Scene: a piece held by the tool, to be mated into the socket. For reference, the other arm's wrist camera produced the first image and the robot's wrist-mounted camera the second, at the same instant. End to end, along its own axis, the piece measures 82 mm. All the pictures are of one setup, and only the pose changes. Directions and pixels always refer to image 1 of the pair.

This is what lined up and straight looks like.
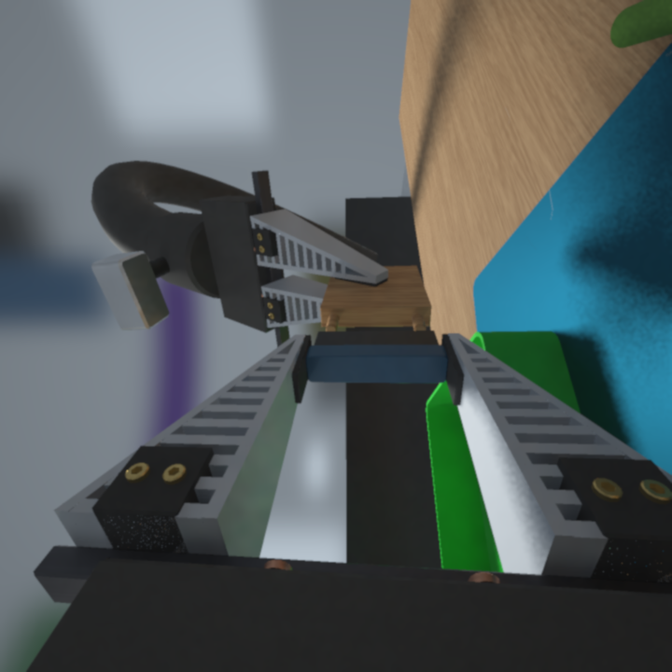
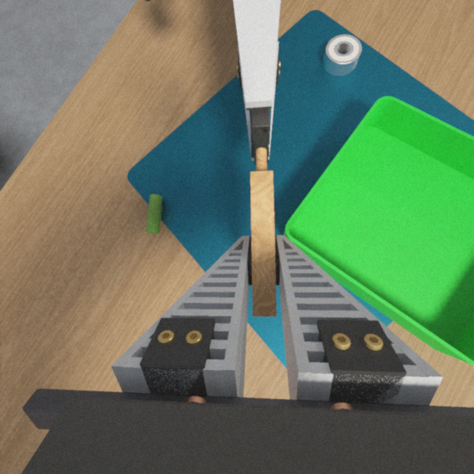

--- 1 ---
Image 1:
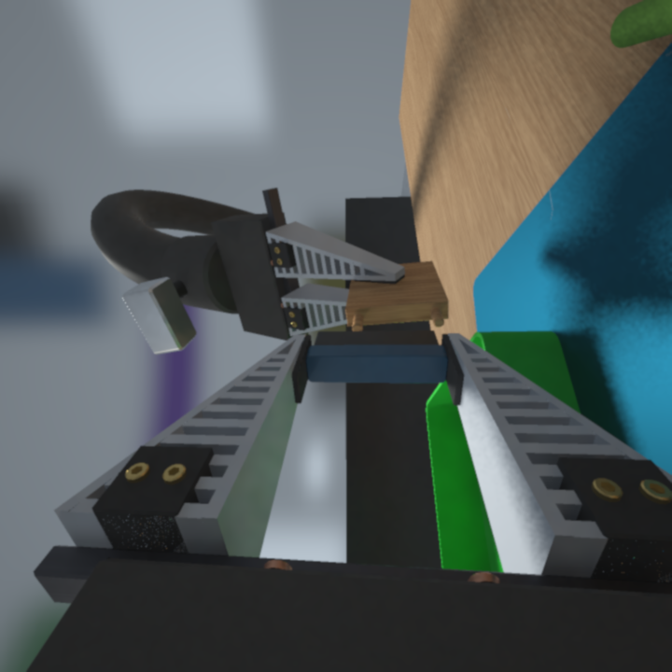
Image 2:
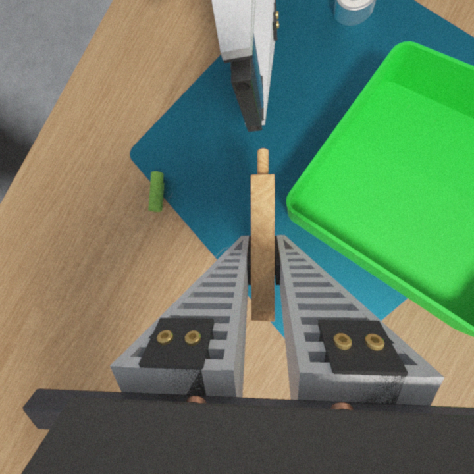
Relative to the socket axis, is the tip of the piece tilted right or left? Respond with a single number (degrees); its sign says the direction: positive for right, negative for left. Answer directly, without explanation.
-1
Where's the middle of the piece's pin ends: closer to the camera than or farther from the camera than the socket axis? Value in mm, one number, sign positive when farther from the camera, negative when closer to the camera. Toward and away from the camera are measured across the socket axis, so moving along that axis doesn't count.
7
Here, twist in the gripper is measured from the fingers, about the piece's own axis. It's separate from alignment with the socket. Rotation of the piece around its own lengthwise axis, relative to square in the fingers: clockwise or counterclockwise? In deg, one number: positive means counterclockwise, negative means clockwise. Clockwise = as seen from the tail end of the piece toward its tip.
1
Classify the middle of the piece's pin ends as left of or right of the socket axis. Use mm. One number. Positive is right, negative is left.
11
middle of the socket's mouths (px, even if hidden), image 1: (375,340)

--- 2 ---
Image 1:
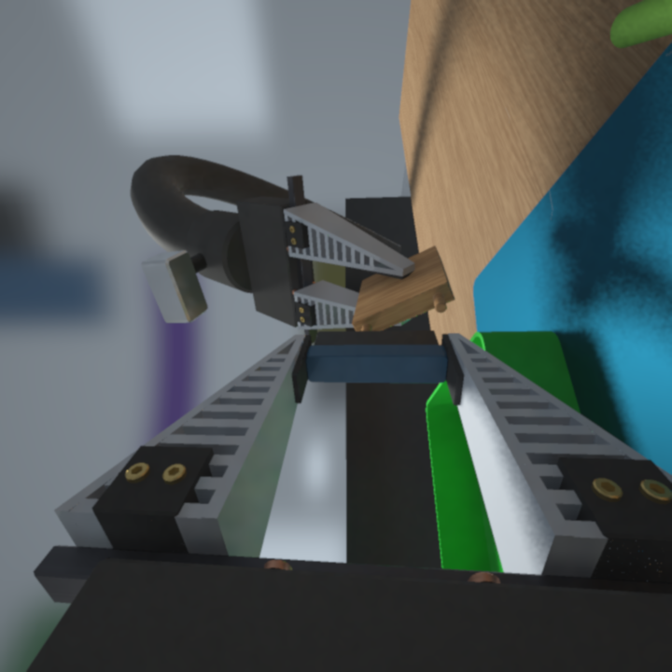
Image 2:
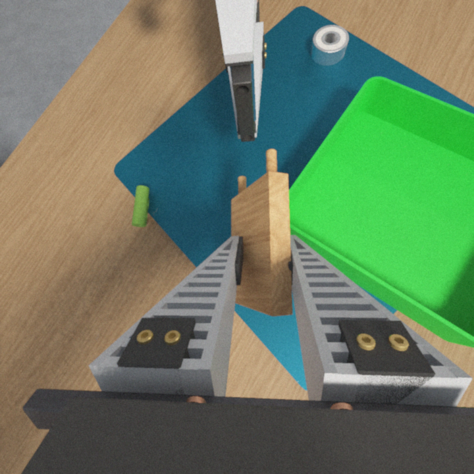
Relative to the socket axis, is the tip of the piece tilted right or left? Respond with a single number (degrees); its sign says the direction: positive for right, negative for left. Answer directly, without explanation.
-4
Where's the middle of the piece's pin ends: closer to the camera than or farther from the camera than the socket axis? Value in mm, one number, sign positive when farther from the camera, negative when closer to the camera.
5
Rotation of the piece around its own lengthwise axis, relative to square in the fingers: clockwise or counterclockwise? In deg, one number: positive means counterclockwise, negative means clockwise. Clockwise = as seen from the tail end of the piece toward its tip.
-27
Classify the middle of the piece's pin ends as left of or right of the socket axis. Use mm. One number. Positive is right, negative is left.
13
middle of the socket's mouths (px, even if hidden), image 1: (375,340)
